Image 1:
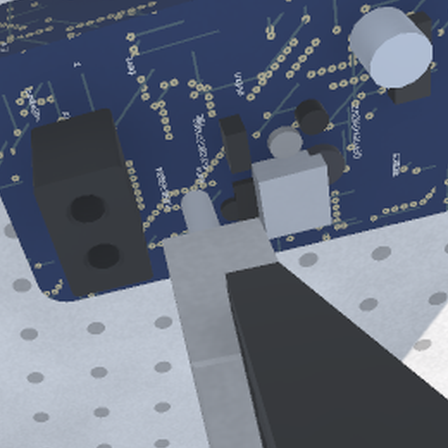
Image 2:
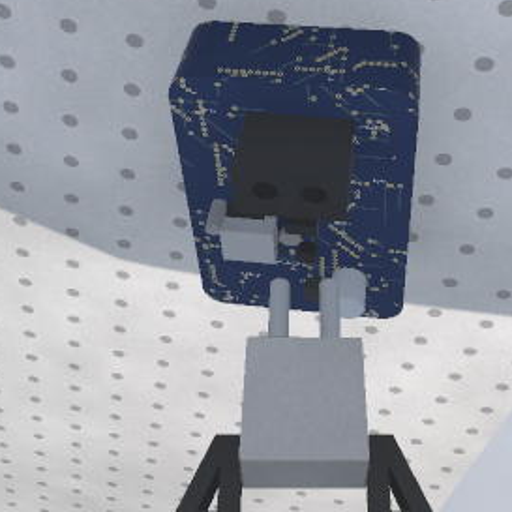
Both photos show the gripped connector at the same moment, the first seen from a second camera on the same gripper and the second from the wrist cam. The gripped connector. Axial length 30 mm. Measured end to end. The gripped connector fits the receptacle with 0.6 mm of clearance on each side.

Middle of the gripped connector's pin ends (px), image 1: (201, 232)
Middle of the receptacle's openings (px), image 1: (96, 235)
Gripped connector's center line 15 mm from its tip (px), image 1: (228, 316)
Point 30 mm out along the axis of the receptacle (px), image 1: (123, 437)
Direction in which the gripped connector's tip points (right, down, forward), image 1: [0.01, -0.54, 0.84]
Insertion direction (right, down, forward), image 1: [-0.03, -0.64, 0.77]
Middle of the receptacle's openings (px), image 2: (288, 195)
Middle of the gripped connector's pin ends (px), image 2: (304, 284)
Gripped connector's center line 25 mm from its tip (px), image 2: (304, 438)
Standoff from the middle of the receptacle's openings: 7.9 mm
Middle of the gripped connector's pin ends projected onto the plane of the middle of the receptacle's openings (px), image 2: (310, 245)
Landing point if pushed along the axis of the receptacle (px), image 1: (188, 190)
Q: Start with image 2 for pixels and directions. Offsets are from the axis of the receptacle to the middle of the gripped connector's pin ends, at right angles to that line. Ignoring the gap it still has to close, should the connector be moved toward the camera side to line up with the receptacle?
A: Yes
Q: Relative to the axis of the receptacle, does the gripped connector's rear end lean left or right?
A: Right
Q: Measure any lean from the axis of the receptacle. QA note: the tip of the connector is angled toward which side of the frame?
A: Left
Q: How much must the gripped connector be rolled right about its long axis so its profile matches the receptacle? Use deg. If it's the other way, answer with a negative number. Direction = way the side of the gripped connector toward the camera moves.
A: -1.7
